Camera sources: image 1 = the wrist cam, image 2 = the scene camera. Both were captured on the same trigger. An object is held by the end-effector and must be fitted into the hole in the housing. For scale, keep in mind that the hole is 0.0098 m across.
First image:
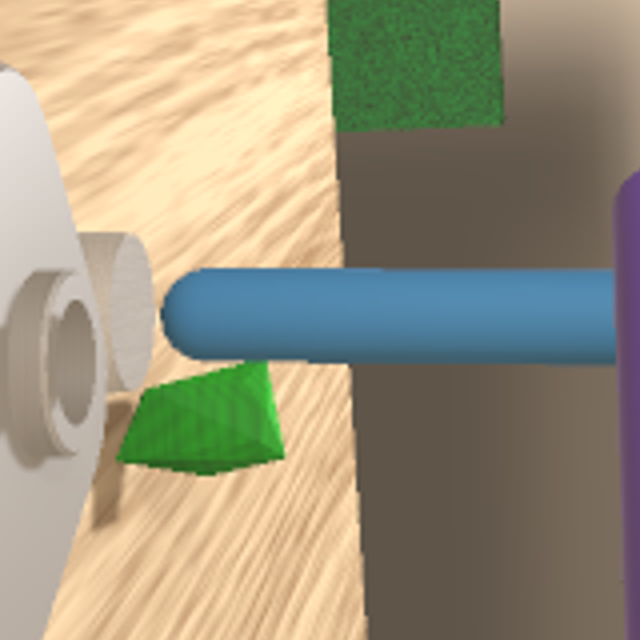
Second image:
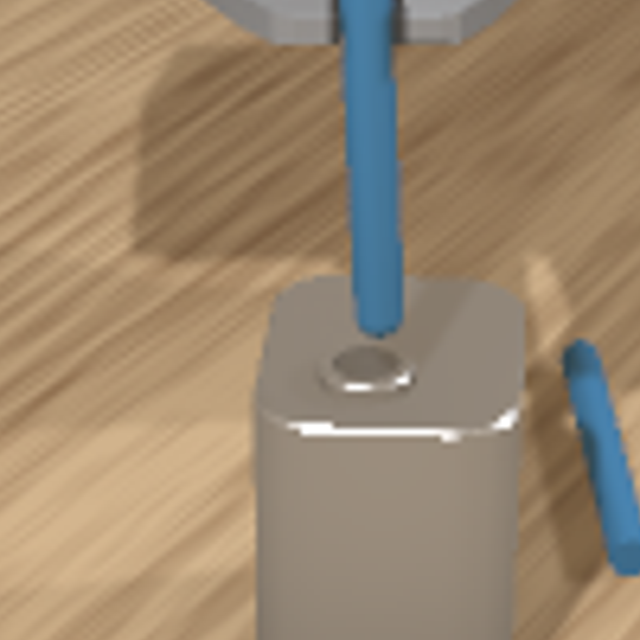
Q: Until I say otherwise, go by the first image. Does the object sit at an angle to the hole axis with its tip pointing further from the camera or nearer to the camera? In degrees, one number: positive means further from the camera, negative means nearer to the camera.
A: -1
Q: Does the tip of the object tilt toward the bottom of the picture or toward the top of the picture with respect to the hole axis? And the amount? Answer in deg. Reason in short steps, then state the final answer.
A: Tip at (162,314)
30 mm back along its center line: (548,317)
If it were straight, that would be at (547,299)
The difference has a component of 17.7 px toward the bottom of the picture
At about 13.03 px/mm, that's 17.7 / 13.03 = 1.4 mm
Its back end leans asin(1.4 / 30) = 3° that way, so its tip points toward the top of the picture
So: up, 3°
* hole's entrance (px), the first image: (76,362)
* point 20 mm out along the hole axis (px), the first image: (333,352)
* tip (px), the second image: (380,334)
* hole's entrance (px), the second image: (366,363)
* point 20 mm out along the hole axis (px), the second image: (367,244)
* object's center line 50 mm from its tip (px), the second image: (366,19)
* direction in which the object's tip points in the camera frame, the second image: [0.00, 0.90, 0.43]
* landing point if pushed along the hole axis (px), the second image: (379,373)
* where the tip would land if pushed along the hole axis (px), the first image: (78,317)
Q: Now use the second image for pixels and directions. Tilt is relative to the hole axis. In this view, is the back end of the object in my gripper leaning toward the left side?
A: Yes
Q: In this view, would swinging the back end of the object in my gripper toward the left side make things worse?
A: Yes
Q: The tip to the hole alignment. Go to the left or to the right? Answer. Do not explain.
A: left
